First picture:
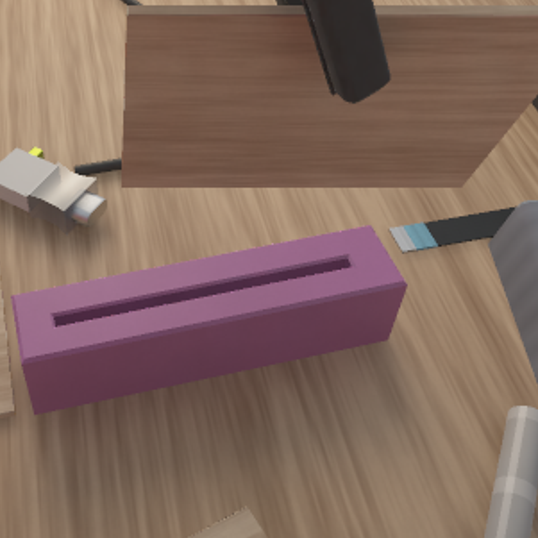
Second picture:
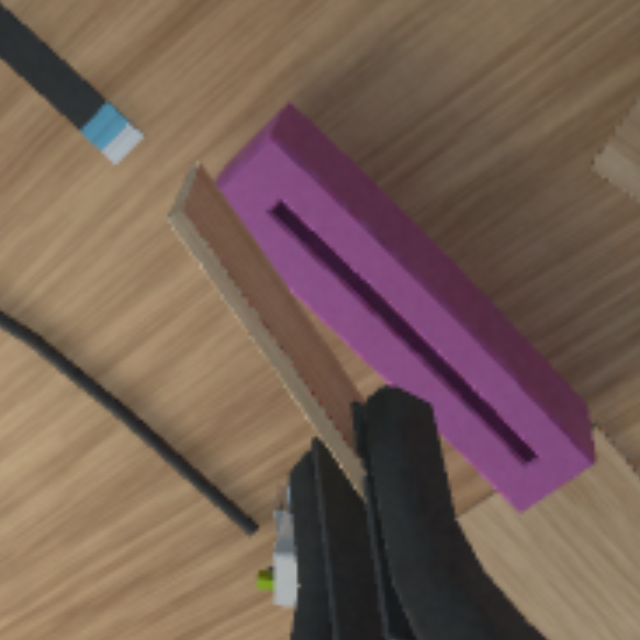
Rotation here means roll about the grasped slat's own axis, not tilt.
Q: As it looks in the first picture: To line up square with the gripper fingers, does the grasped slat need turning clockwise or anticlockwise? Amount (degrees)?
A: anticlockwise, 18°

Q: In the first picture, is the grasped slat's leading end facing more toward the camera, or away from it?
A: away

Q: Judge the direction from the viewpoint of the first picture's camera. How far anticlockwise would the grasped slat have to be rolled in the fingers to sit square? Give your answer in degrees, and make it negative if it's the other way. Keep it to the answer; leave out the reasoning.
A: 18
